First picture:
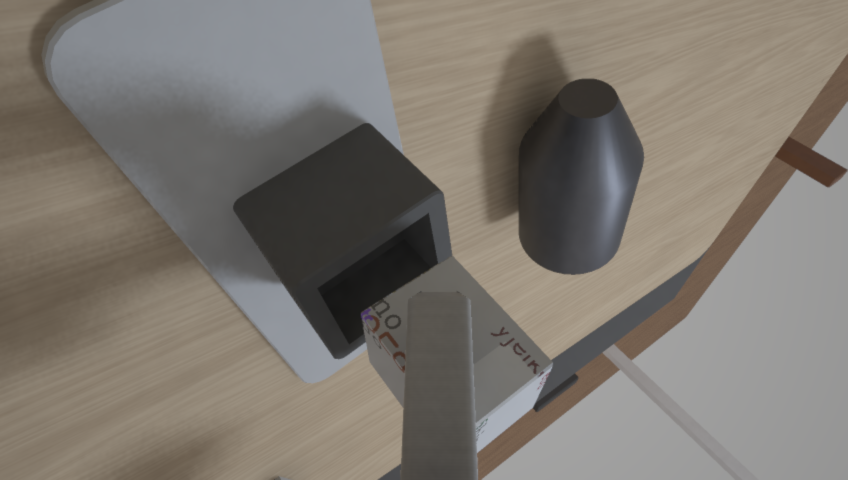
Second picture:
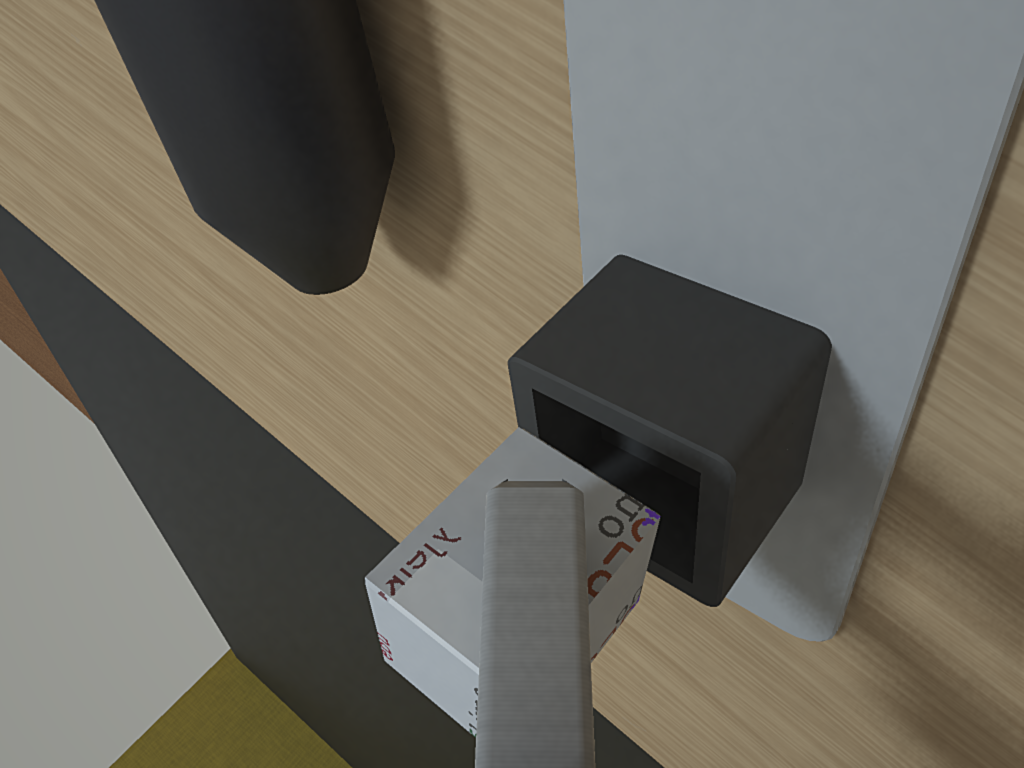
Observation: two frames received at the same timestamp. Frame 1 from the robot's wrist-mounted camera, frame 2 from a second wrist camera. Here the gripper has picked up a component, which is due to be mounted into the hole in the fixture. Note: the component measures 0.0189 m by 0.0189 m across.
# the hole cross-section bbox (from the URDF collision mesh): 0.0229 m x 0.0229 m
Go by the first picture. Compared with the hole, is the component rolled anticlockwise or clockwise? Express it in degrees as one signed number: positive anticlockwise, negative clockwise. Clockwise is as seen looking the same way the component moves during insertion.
-6.8

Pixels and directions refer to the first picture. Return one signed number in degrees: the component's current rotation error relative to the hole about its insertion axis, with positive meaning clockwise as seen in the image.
6.8

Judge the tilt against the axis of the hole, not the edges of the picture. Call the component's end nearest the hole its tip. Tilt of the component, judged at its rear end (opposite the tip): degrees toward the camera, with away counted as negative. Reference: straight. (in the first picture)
-2.7°

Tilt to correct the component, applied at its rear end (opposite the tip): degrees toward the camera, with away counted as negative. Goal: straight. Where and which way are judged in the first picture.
2.7°

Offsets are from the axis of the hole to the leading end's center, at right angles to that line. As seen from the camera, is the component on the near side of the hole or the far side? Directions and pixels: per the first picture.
far

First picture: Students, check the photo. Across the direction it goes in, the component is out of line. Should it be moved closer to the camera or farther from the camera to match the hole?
Closer
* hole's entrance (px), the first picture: (386, 282)
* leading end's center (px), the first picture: (408, 309)
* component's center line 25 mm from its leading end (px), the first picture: (500, 420)
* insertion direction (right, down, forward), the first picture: [-0.60, -0.62, 0.52]
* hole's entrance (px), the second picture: (614, 488)
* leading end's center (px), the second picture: (582, 514)
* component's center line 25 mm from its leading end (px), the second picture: (440, 676)
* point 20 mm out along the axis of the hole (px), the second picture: (512, 609)
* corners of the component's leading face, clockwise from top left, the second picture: (520, 424), (662, 514), (640, 599), (518, 515)
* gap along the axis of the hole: 6 mm
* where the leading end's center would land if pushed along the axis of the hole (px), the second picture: (612, 479)
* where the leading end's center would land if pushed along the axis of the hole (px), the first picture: (388, 286)

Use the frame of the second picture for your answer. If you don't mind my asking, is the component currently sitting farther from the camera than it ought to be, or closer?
closer

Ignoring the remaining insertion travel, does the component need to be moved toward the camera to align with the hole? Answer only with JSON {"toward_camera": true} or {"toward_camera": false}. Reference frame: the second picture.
{"toward_camera": false}

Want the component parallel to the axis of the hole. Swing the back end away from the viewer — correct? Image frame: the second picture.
yes

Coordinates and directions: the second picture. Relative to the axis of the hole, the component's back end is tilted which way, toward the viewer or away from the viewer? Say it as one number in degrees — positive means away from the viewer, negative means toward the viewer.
-2.5

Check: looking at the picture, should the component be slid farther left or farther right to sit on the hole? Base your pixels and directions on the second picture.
Farther right

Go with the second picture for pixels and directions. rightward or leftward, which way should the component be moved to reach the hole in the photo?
rightward
